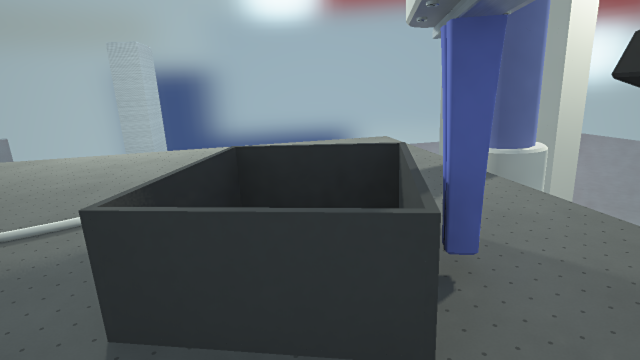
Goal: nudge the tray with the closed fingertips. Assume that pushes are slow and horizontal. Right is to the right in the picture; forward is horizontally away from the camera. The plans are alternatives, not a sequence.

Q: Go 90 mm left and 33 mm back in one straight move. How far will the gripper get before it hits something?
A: About 16 mm

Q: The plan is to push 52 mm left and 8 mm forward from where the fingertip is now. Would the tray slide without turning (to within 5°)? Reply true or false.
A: true

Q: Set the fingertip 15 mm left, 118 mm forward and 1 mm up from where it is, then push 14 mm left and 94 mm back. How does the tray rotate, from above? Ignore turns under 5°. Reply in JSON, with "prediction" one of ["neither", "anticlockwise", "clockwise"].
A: {"prediction": "clockwise"}

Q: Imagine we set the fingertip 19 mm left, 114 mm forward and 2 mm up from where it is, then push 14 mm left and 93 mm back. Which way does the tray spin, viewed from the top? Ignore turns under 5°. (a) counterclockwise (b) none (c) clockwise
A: c

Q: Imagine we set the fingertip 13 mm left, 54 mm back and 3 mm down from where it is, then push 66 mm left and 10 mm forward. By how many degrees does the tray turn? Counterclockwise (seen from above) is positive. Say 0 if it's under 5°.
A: -25

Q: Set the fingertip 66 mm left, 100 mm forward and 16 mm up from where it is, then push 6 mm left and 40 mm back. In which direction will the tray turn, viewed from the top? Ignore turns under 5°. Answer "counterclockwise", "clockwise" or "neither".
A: neither

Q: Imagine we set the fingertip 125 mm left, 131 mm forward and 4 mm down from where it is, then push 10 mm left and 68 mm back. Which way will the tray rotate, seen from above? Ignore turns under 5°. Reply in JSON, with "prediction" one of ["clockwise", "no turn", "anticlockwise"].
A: {"prediction": "anticlockwise"}

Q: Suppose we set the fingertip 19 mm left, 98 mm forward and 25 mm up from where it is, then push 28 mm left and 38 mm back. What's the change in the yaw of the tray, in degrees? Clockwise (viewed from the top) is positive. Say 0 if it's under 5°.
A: 0

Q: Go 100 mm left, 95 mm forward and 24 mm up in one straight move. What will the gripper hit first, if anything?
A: The tray

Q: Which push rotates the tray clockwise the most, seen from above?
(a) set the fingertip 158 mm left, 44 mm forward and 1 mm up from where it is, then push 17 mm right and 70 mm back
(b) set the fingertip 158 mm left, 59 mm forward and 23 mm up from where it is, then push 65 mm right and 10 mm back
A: (b)
